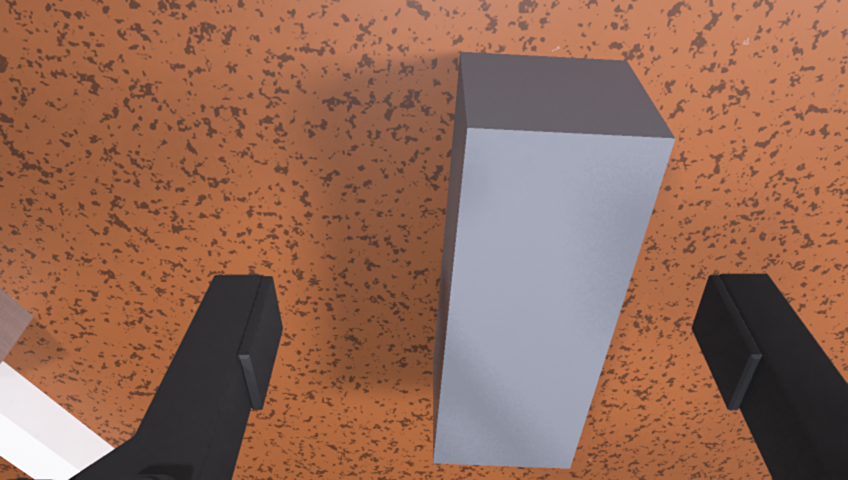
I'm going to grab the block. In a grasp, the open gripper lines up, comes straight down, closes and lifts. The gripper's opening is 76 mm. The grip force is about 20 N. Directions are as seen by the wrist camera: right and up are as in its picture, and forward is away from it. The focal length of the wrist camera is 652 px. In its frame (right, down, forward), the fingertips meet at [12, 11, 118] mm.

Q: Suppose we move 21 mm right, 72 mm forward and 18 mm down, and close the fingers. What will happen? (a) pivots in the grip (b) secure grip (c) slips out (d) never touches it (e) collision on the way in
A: d
